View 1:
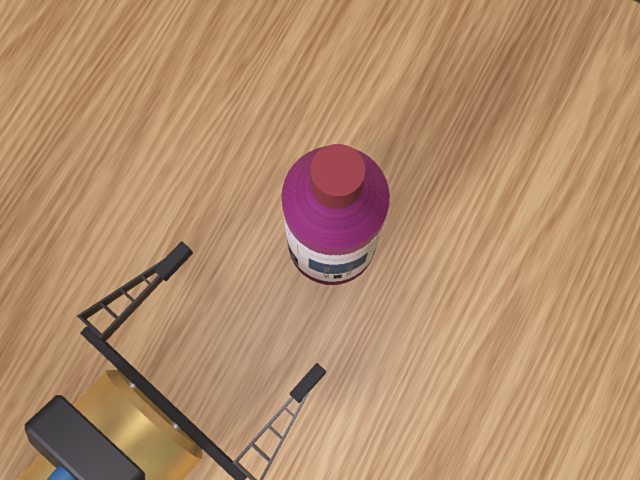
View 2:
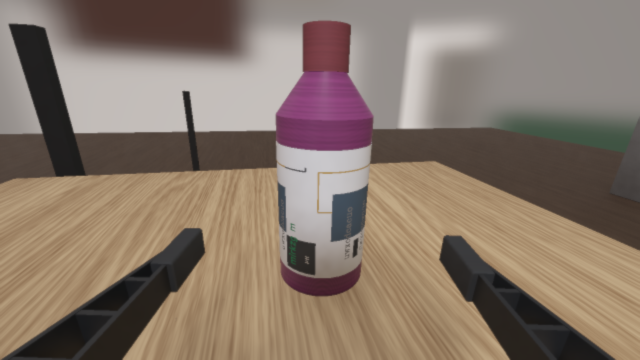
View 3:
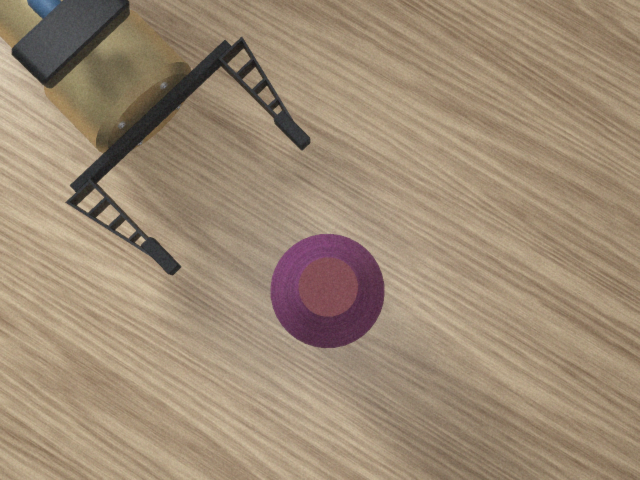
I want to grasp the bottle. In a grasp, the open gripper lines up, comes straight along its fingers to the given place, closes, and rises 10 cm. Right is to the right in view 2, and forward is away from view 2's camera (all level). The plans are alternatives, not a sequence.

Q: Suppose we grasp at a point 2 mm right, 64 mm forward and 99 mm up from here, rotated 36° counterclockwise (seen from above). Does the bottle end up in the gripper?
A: No.

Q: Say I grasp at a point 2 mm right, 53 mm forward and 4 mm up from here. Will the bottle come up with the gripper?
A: No

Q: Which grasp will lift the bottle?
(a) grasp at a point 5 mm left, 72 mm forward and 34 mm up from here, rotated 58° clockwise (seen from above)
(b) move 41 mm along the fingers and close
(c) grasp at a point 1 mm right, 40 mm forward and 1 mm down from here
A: (a)

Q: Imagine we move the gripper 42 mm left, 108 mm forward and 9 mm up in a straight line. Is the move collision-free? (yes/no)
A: no

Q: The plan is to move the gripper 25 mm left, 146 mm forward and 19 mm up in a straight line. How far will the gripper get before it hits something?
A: About 123 mm
